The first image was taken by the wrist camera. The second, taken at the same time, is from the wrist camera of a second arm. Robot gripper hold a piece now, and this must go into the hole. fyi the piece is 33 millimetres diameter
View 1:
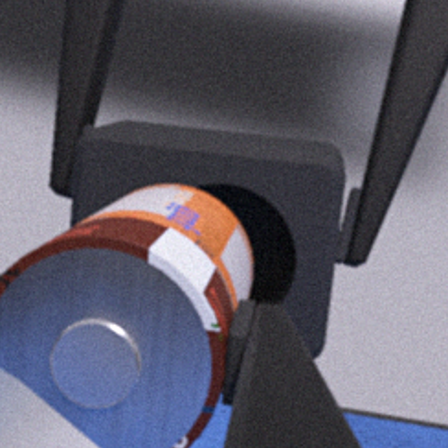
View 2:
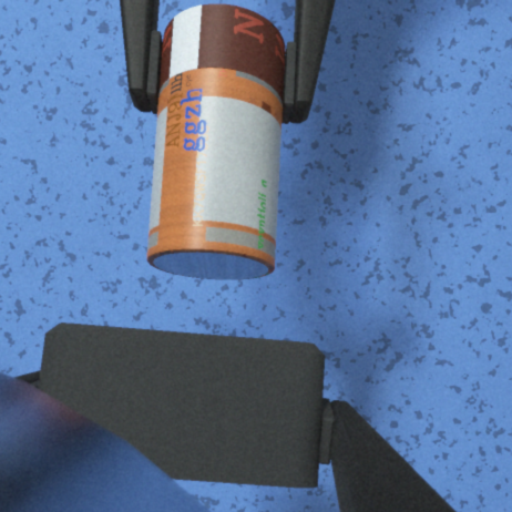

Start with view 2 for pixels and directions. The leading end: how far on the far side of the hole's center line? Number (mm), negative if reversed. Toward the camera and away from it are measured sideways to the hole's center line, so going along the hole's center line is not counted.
-2.6
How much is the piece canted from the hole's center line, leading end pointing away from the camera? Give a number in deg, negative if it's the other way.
2
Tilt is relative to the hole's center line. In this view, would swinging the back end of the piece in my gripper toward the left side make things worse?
Yes
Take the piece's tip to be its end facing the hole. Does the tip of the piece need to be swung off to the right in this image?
No.
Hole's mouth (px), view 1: (220, 258)
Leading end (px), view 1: (170, 266)
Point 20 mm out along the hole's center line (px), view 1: (208, 280)
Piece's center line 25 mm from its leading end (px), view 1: (147, 296)
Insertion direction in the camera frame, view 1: [0.09, -0.18, 0.98]
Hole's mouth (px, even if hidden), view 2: (174, 342)
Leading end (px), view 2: (211, 267)
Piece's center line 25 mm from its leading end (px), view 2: (216, 174)
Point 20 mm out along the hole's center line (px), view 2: (181, 267)
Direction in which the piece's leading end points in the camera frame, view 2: [-0.05, 0.99, -0.10]
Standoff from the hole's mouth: 20.2 mm
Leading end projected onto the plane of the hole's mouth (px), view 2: (204, 344)
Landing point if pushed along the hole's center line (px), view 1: (187, 246)
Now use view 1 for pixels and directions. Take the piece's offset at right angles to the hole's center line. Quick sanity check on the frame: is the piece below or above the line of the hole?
Above
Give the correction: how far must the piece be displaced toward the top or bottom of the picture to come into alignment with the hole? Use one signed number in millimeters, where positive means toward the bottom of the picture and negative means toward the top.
+2.8 mm
